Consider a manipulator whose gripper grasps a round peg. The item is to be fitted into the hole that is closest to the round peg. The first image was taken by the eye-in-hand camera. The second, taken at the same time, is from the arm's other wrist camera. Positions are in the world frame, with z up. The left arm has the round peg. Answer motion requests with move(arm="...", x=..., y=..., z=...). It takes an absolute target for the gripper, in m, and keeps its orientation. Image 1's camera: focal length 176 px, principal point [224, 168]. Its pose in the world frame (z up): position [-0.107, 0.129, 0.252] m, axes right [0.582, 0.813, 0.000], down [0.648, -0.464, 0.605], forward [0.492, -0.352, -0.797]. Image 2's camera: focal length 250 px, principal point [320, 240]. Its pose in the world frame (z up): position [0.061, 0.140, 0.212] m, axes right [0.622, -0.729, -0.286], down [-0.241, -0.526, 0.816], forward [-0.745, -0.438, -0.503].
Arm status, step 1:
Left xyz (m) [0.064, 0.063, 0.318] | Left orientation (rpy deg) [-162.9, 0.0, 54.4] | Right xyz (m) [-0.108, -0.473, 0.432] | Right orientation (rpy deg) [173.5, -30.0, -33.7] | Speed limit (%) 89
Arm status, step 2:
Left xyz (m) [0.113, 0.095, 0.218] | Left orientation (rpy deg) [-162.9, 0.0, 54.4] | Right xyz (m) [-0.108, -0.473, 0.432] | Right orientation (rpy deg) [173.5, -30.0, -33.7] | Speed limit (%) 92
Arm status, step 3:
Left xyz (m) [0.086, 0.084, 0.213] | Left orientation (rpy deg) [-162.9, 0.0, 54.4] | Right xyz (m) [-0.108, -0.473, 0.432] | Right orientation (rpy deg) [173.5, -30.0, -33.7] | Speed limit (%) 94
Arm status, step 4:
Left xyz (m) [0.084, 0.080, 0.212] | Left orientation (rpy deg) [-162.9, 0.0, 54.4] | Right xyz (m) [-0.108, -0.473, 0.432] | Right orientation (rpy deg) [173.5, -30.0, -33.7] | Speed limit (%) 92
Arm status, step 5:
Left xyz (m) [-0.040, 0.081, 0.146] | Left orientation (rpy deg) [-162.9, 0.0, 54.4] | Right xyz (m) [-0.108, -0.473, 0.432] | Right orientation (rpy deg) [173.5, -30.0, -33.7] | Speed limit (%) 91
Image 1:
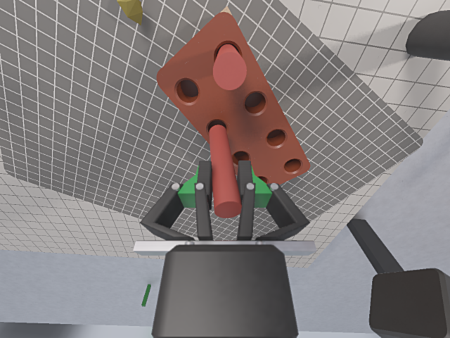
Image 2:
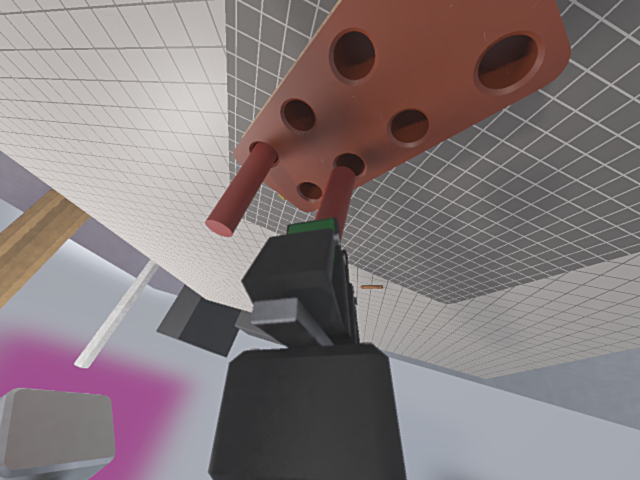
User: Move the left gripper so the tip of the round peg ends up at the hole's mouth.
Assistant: move(arm="left", x=-0.039, y=0.079, z=0.134)
